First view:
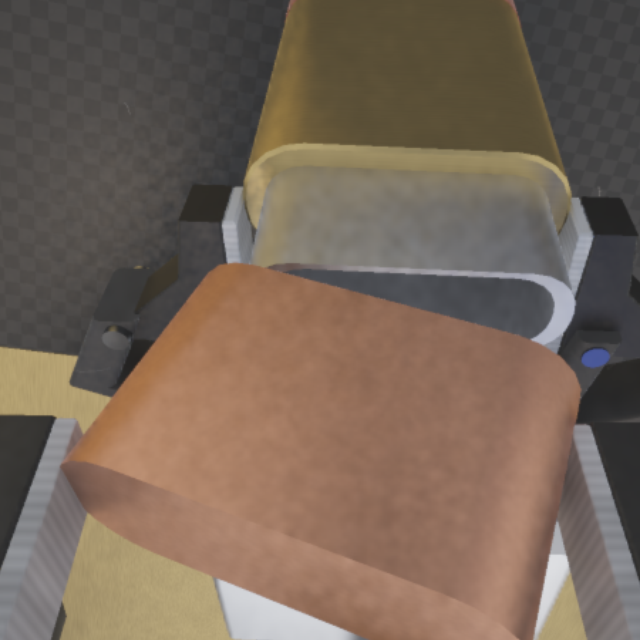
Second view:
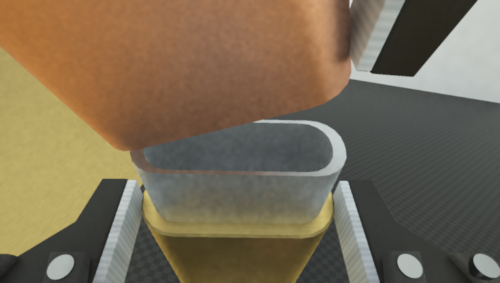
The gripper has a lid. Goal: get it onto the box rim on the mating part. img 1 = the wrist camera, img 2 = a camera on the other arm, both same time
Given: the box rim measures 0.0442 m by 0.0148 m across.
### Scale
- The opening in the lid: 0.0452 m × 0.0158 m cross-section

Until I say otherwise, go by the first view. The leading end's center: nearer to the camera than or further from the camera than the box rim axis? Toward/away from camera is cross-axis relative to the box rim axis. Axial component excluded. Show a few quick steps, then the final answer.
The first view: leading end at (378, 348), box rim at (407, 309)
The second view: leading end at (218, 96), box rim at (239, 144)
Let g be the gap along the axis, d the offset away from the first view's camera, and s the offset to the right in the first view
s ≈ -3.7 mm
In the first view it looks 4.6 mm out along the axis: 0.72 g + 0.7 d + 0.02 s = 4.6
In the second view it looks 9.1 mm out along the axis: 0.64 g - 0.77 d + 0.04 s = 9.1
Solving: g = 10.0 mm, d = -3.7 mm
Final answer: Nearer

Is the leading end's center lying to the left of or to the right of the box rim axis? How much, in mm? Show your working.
Leading end at (378, 348), box rim at (407, 309)
Gap along the axis ≈ 10.1 mm
Pushed straight on, it lands at (379, 290)
Its miss has a component of 28.0 px to the left
Scale that way ≈ 7.56 px/mm
Offset = 28.0 / 7.56 = 3.7 mm
Final answer: 3.7 mm left

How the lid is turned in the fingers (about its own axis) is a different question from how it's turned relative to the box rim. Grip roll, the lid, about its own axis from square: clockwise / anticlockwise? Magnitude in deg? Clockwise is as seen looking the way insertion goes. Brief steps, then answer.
Across its leading end, its midline runs from (207, 299) to (577, 405)
Square in the fingers, that would run from (205, 292) to (574, 411)
So it's rolled about 3° anticlockwise
Final answer: 3° anticlockwise

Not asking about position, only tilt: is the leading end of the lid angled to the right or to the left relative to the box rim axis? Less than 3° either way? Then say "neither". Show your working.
Leading end at (378, 348)
20 mm back along its center line: (311, 489)
If it were straight, that would be at (375, 500)
The difference has a component of 64.1 px to the left
At about 9.9 px/mm, that's 64.1 / 9.9 = 6.5 mm
Its tail end leans asin(6.5 / 20) = 19° that way, so its leading end points to the right
Final answer: Right

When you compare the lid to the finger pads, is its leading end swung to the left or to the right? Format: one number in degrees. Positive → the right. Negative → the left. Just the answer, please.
22

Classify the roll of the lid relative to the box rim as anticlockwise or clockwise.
Anticlockwise

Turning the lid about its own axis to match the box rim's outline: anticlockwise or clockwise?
Clockwise
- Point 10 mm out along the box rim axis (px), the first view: (408, 367)
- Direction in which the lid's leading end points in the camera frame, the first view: [0.36, -0.68, 0.63]
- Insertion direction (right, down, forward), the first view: [0.04, -0.72, 0.69]
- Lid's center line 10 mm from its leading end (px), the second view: (195, 51)
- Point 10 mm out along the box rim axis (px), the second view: (239, 109)
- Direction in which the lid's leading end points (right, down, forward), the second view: [0.30, 0.60, 0.74]
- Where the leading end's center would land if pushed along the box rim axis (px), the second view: (221, 132)
